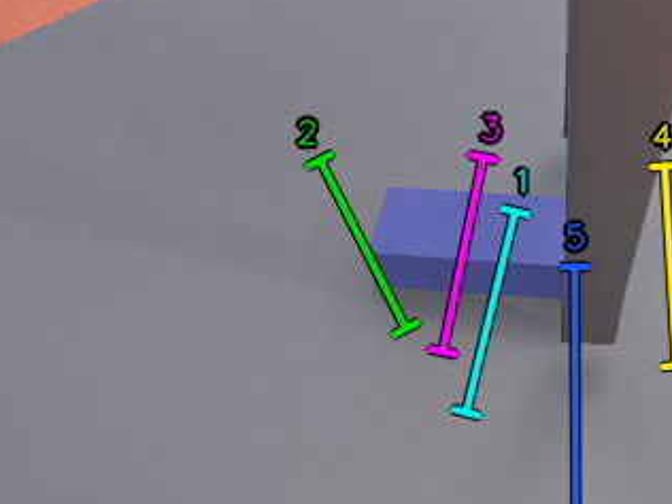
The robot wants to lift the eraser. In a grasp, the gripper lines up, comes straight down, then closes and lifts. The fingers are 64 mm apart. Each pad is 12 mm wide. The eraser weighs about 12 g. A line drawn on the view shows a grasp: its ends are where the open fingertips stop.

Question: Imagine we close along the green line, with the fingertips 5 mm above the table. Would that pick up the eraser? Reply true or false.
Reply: false
